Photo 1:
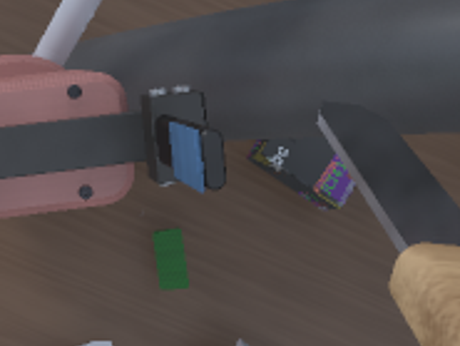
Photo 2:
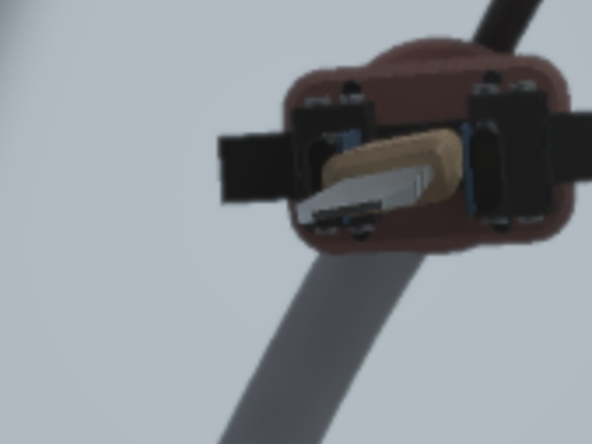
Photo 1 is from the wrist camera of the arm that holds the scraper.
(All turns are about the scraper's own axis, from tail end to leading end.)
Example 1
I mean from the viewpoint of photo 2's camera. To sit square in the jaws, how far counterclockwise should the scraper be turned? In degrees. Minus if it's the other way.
-6.7
